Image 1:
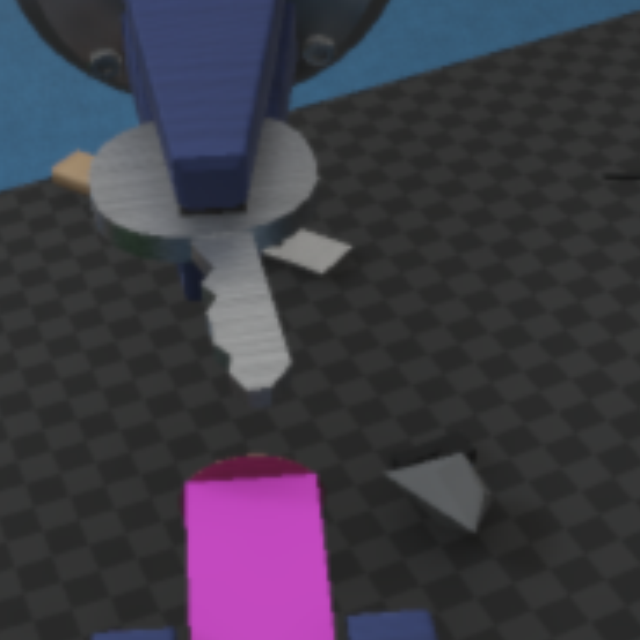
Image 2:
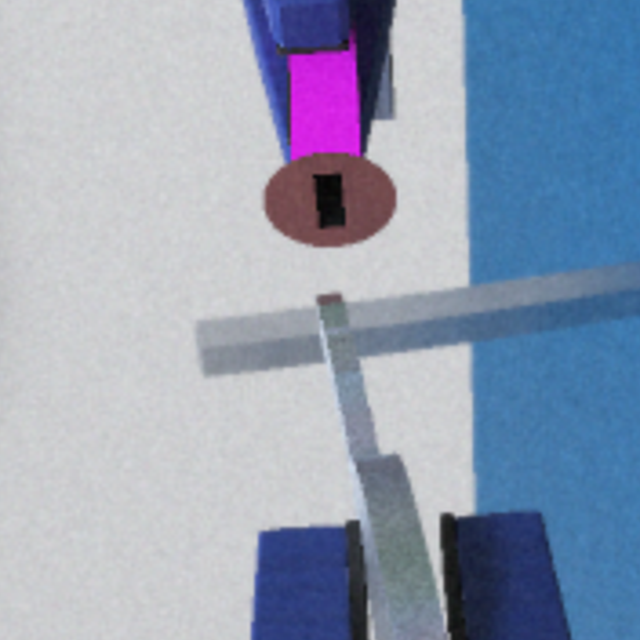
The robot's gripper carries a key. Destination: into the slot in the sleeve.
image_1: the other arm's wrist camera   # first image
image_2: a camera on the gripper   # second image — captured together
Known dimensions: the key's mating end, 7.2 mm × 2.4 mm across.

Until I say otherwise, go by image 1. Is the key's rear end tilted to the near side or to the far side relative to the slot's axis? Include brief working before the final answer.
Tip at (260, 398)
30 mm back along its center line: (214, 225)
If it were straight, that would be at (243, 195)
The difference has a component of 25.2 px to the far side
At about 6.75 px/mm, that's 25.2 / 6.75 = 3.7 mm
Its rear end leans asin(3.7 / 30) = 7° that way, so its tip points to the near side
Answer: far side
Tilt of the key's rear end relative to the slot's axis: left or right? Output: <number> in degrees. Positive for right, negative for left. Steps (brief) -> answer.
Tip at (260, 398)
30 mm back along its center line: (214, 225)
If it were straight, that would be at (243, 195)
The difference has a component of 31.9 px left
At about 9.04 px/mm, that's 31.9 / 9.04 = 3.5 mm
Its rear end leans asin(3.5 / 30) = 7° that way, so its tip points right
Answer: -7
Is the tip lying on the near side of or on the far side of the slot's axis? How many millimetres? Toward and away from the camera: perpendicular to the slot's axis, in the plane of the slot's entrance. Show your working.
Image 1: tip at (260, 398), slot at (252, 501)
Image 2: tip at (328, 302), slot at (330, 201)
Let g be the gap along the axis, d the offset away from image 1's camera, and s the offset to the right in image 1
s ≈ 1.5 mm
In image 1 it looks 9.9 mm out along the axis: 0.79 g - 0.61 d = 9.9
In image 2 it looks -0.5 mm across the axis (right is positive): 1.0 d + 0.03 s = -0.5
Solving: g = 12.1 mm, d = -0.5 mm
Answer: near side, 0.5 mm
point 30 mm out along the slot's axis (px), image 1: (236, 274)
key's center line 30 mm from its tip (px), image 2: (385, 545)
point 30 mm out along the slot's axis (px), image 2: (340, 447)
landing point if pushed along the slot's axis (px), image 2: (325, 211)
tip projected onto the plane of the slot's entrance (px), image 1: (268, 496)
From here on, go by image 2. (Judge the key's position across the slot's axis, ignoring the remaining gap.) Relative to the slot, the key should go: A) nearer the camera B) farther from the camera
A
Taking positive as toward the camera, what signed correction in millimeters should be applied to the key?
+1.5 mm
